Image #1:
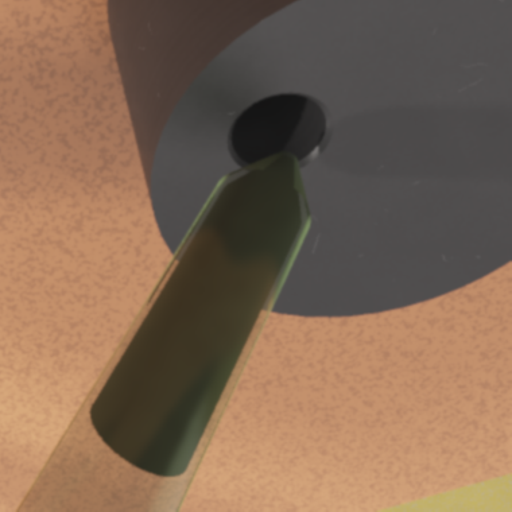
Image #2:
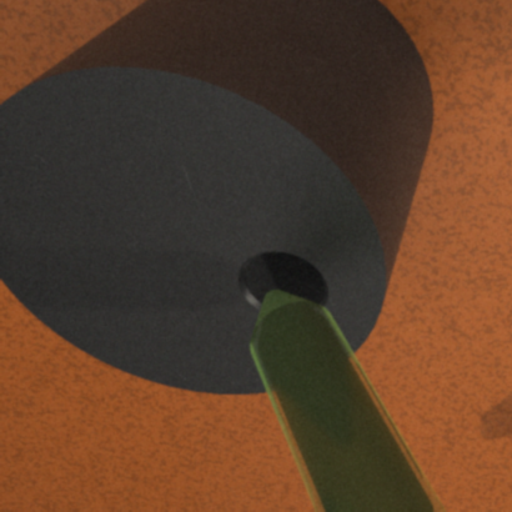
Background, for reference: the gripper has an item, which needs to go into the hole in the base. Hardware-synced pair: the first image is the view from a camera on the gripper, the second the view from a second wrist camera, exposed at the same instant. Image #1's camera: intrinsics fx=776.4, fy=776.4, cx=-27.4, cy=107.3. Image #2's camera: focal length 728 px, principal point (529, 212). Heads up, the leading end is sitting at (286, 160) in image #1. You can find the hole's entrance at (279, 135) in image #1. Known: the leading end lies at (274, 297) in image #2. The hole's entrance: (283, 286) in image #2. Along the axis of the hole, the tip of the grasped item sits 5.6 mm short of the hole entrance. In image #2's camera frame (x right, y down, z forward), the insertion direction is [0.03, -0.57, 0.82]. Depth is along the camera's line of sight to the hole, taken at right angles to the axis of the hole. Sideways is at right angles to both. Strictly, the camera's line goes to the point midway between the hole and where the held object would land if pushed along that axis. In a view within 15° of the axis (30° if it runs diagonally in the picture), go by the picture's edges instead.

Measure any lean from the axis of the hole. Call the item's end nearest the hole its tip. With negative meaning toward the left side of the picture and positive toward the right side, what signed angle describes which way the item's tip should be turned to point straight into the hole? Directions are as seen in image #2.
+26.3°

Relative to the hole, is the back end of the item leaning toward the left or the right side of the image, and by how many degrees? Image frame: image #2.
Toward the right side, 26.3 degrees

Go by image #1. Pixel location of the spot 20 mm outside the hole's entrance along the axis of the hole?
(315, 206)

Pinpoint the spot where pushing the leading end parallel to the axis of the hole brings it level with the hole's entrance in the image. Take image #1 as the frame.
(277, 142)

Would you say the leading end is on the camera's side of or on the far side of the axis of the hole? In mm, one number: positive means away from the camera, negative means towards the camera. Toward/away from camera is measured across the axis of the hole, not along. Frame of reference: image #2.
-1.5

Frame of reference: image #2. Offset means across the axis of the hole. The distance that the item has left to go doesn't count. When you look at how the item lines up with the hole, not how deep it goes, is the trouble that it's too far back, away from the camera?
No

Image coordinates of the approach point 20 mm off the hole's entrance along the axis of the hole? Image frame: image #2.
(252, 353)

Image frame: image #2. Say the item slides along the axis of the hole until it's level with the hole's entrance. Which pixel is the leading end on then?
(282, 280)

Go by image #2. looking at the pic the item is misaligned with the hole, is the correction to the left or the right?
to the right

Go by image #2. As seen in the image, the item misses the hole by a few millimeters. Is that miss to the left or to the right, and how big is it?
To the left, 0.8 mm

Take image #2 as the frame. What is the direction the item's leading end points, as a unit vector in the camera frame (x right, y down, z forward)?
[-0.52, -0.44, 0.74]

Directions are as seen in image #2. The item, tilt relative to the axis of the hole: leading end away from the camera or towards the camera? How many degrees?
20.5° away

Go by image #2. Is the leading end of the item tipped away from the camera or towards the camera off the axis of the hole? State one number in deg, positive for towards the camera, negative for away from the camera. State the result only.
-20.5

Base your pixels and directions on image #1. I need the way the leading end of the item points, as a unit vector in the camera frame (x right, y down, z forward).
[0.56, -0.52, 0.65]

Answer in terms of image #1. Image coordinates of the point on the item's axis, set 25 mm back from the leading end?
(240, 245)

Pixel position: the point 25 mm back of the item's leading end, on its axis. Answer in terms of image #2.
(309, 368)
